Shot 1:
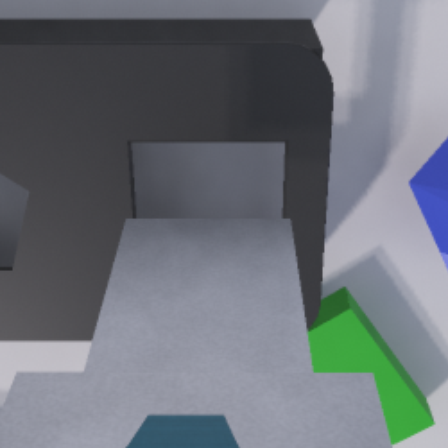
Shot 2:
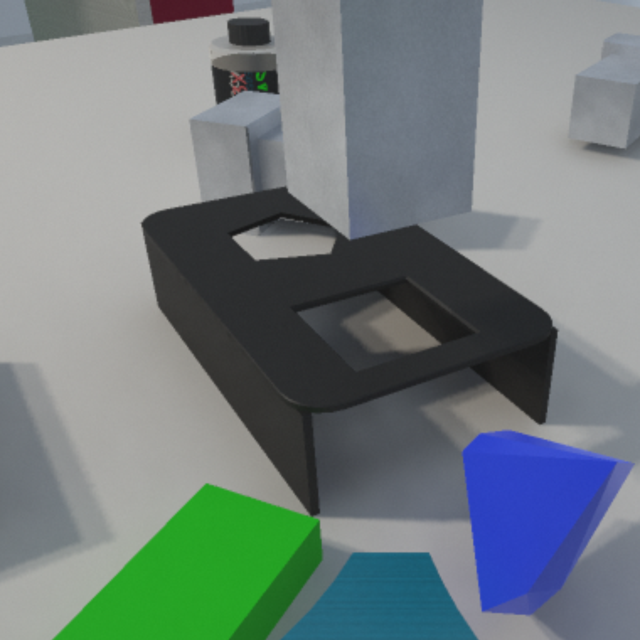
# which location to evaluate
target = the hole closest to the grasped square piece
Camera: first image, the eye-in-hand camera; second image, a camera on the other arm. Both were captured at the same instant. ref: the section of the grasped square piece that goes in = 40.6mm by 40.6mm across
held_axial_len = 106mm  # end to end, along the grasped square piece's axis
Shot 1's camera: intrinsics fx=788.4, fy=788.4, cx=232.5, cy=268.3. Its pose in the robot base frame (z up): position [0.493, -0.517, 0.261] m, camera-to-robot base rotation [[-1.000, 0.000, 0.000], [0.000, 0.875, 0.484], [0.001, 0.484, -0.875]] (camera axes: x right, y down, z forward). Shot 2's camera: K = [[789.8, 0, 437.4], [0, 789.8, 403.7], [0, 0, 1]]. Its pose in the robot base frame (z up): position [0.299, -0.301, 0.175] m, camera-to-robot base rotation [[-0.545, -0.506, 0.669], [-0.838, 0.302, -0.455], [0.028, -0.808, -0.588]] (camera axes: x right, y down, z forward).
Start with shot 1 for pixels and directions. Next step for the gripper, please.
Move the grasped square piece 1.8 mm toward the camera. Then slide it straight in.

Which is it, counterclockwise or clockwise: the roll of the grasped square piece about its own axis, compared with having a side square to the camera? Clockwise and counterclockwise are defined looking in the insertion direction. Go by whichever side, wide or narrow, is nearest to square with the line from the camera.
counterclockwise
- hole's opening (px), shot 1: (209, 214)
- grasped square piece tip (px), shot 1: (209, 289)
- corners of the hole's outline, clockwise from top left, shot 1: (130, 143), (285, 143), (280, 278), (139, 278)
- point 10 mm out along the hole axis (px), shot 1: (208, 228)
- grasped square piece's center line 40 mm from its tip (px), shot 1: (204, 383)
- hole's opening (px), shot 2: (383, 319)
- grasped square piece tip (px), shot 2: (378, 201)
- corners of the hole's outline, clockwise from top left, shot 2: (293, 307), (406, 276), (476, 331), (355, 370)
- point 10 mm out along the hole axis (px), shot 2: (382, 292)
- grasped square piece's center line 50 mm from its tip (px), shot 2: (374, 20)
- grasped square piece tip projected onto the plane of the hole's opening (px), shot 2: (380, 321)
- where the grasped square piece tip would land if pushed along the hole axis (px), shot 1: (213, 219)

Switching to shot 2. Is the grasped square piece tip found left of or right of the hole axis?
left

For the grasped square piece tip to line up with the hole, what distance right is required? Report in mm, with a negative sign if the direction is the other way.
+1.1

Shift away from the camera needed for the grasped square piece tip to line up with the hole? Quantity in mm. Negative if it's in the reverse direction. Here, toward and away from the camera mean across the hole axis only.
+1.9
